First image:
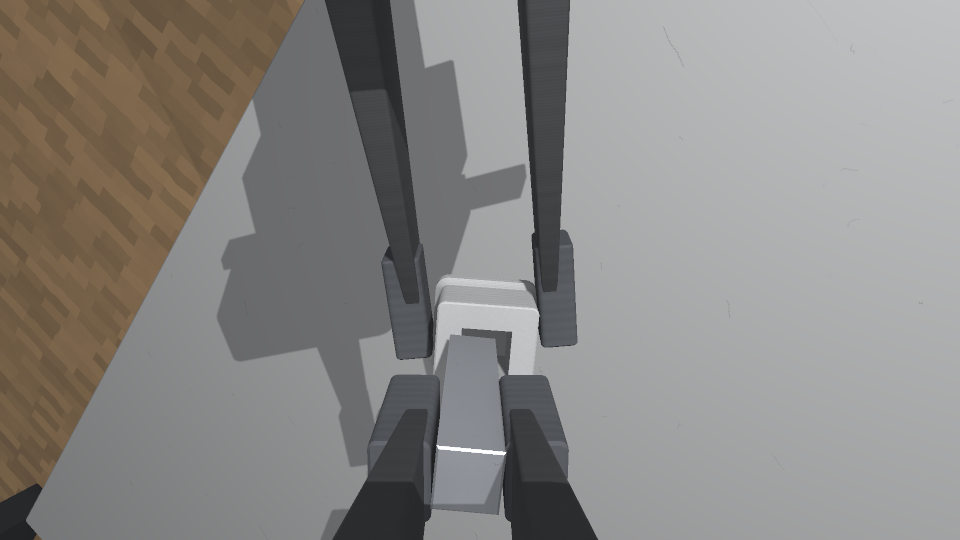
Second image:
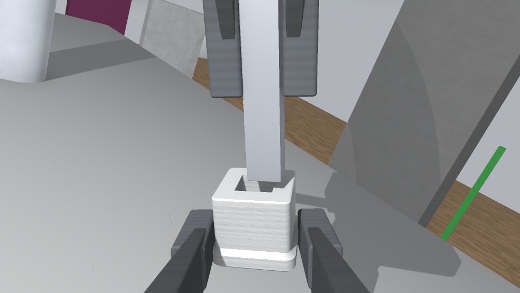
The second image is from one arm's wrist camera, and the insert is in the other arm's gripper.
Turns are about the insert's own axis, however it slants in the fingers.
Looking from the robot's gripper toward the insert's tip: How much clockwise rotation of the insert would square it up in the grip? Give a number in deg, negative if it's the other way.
-6
